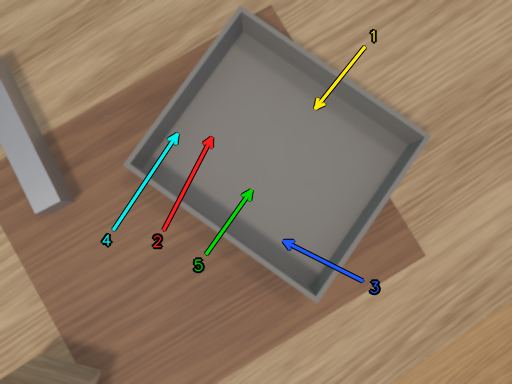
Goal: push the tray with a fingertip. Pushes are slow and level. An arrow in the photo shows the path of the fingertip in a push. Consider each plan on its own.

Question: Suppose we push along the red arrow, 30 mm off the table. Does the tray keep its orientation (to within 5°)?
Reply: No

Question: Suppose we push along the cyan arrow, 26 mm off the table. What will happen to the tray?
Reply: It slides, and turns clockwise by about 20° (seen from above).
